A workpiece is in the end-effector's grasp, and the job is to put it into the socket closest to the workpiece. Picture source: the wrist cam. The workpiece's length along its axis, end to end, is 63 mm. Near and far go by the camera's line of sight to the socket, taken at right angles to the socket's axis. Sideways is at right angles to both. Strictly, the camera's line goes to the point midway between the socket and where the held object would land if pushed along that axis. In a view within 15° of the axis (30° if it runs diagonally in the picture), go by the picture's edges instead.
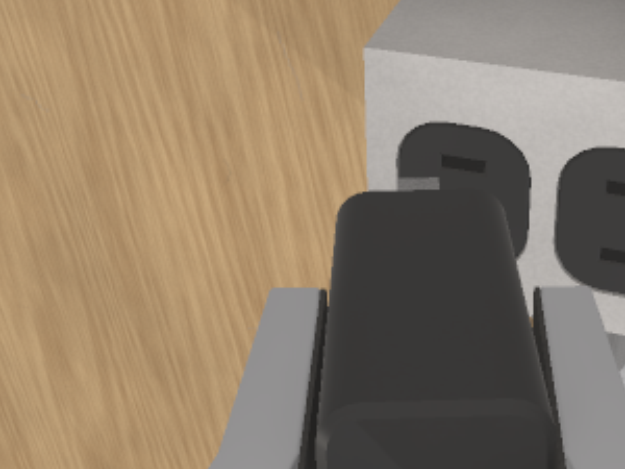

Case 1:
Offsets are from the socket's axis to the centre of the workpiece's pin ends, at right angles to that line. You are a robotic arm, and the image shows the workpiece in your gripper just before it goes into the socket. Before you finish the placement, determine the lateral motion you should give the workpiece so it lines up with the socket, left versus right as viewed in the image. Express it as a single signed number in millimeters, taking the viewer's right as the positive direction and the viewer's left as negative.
+4.8 mm

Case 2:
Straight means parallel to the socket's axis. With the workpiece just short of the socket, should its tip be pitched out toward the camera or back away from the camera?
Out toward the camera

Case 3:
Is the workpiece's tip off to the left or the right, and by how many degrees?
The left, 14°

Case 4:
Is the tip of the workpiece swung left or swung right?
It's swung left.

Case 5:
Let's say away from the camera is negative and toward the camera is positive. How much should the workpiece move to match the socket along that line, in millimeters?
-2.2 mm
